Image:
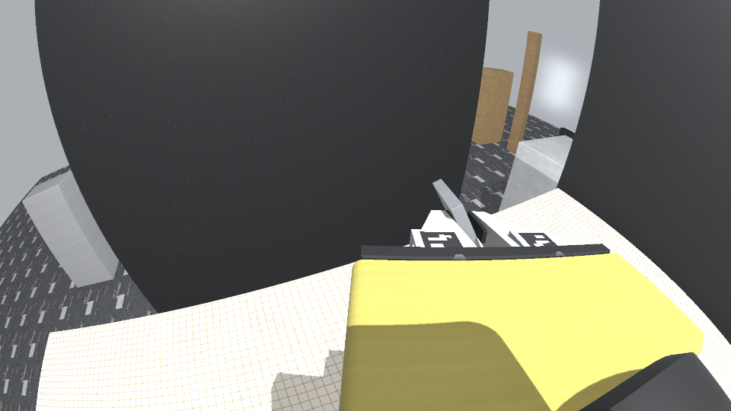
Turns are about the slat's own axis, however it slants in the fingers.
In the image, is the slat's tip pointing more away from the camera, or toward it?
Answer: Away
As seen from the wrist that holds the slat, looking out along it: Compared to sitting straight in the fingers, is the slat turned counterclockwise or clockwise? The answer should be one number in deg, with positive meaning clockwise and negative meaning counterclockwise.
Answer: -31
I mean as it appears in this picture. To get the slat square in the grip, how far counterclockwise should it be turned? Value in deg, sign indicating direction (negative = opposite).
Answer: -31
